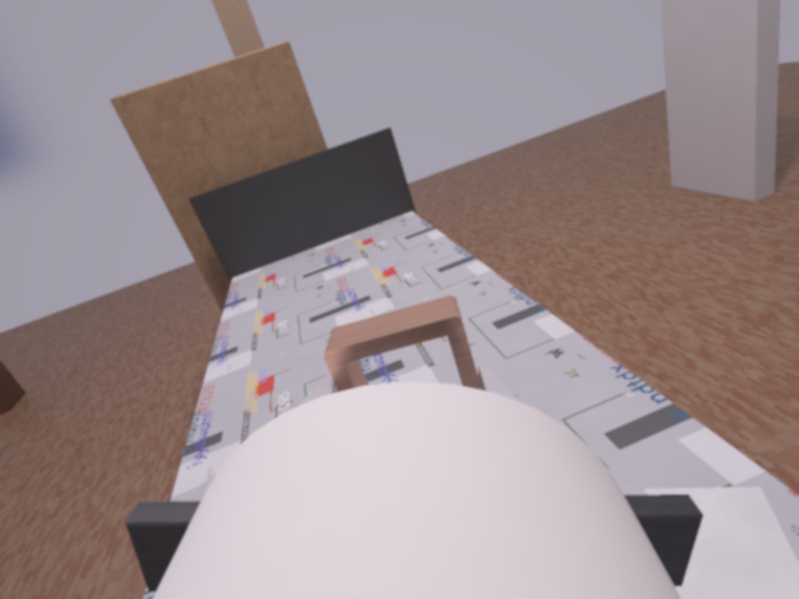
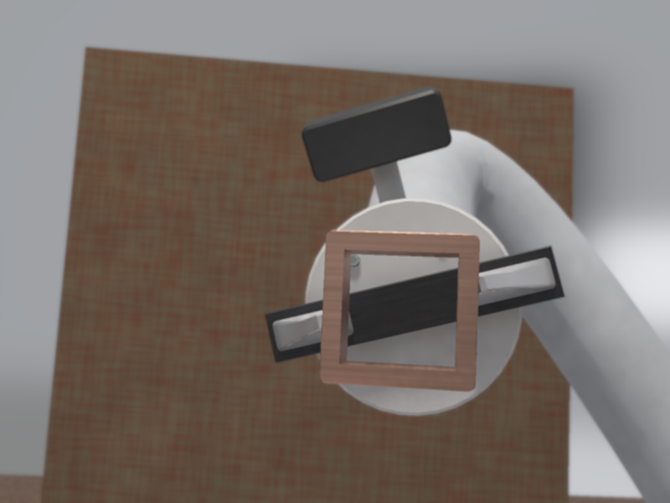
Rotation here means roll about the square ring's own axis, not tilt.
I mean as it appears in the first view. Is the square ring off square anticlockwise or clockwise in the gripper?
Anticlockwise

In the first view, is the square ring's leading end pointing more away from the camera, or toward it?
Away
